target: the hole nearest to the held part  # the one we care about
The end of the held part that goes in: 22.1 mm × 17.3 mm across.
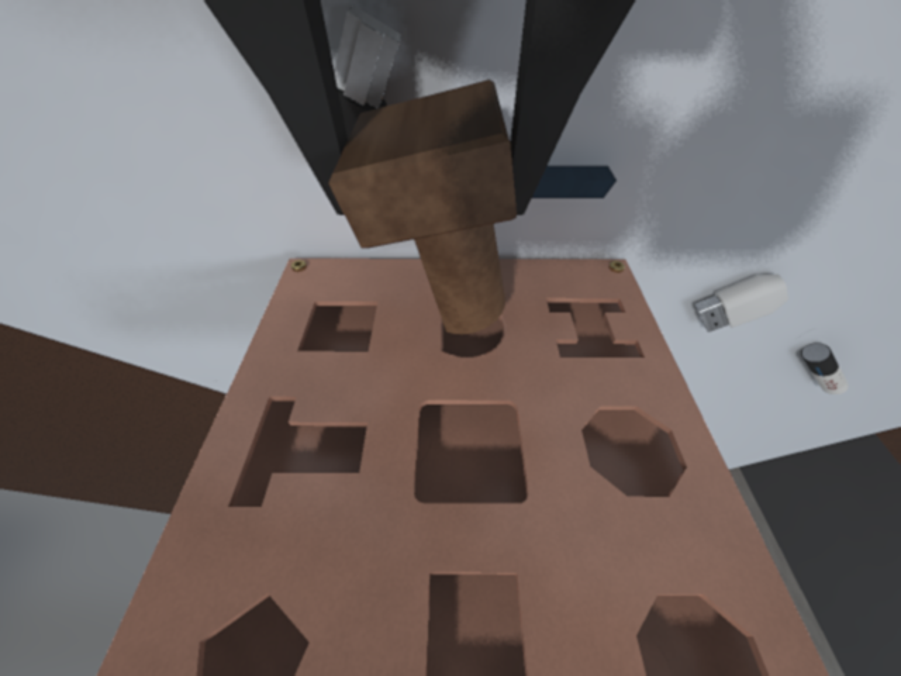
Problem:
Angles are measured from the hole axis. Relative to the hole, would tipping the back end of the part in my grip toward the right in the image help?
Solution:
Yes
